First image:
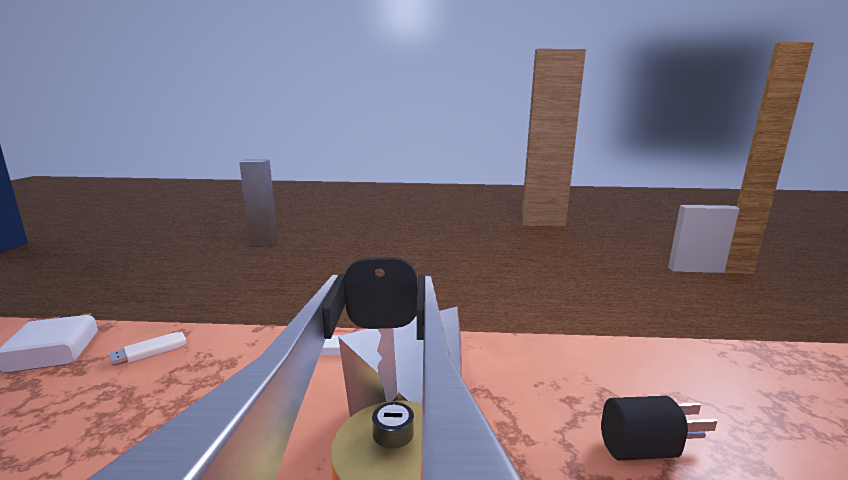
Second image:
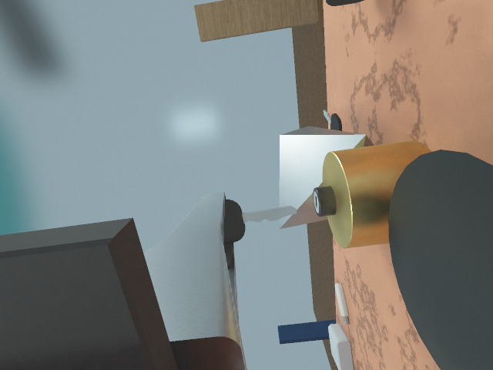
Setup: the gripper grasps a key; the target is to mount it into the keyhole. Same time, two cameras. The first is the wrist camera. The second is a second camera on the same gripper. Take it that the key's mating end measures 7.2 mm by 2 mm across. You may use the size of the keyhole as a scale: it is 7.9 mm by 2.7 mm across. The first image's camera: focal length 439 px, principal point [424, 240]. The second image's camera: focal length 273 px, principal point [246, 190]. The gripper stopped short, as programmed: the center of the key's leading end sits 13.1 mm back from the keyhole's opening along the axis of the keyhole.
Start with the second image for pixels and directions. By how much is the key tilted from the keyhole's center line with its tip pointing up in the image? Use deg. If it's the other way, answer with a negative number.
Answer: 1
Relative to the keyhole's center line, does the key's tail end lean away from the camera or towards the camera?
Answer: Away
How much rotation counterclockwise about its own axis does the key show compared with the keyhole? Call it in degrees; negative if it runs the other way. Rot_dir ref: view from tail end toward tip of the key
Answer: 2
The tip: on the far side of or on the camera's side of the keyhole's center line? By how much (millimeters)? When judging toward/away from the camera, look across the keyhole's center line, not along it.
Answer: 6.4 mm to the camera's side
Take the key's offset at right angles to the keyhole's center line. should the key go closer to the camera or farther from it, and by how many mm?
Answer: farther from the camera, 6.4 mm
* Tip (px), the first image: [389, 400]
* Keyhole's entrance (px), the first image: [393, 415]
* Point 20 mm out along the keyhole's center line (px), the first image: [392, 374]
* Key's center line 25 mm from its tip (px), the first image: [385, 342]
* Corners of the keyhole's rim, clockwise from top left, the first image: [384, 412], [402, 413], [402, 417], [383, 416]
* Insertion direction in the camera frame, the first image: [-0.01, 0.95, 0.31]
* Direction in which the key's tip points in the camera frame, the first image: [0.05, 0.97, 0.23]
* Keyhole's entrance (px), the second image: [316, 202]
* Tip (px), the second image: [296, 211]
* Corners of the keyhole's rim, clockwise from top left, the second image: [315, 195], [316, 197], [317, 209], [316, 207]
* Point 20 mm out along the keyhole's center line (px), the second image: [283, 206]
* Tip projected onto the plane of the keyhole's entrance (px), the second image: [319, 208]
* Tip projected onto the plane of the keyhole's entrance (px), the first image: [389, 427]
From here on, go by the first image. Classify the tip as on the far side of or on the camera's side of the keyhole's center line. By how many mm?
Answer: 7.1 mm to the camera's side
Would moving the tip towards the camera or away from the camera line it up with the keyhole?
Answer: Away
